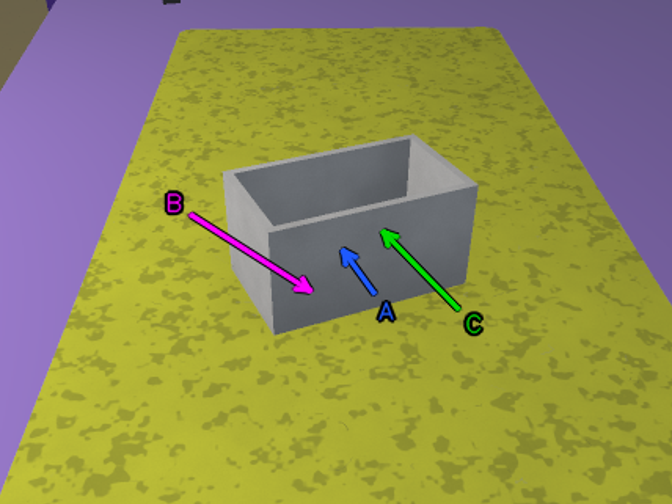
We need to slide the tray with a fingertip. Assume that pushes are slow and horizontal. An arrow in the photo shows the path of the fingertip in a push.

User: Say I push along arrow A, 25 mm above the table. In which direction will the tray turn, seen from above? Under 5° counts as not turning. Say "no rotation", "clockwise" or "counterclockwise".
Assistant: clockwise

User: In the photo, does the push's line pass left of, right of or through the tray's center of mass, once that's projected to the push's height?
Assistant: Left of it

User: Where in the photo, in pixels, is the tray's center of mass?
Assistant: (347, 237)

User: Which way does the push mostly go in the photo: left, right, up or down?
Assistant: up

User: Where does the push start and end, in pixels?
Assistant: From (374, 293) to (343, 250)
